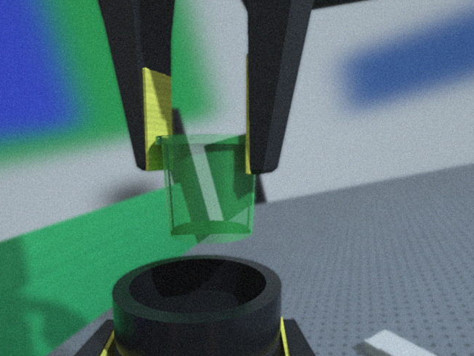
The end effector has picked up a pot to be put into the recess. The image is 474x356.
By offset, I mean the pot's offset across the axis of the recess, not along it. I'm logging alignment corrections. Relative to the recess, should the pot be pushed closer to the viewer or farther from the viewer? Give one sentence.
It should be pushed closer to the viewer.
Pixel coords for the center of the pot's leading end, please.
[210, 231]
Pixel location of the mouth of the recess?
[199, 280]
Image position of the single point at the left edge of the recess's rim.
[130, 282]
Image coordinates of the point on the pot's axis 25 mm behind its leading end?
[209, 138]
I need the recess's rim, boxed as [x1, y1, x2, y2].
[129, 258, 266, 313]
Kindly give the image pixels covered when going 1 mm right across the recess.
4.0
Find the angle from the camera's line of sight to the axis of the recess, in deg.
68 deg
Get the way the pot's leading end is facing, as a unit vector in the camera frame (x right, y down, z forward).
[0.00, 0.99, 0.14]
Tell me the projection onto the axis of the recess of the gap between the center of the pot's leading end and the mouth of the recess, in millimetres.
10.5 mm
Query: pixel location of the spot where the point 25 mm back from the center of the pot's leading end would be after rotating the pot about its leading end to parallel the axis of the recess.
[209, 138]
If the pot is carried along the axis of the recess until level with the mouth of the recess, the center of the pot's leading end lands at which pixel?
[211, 268]
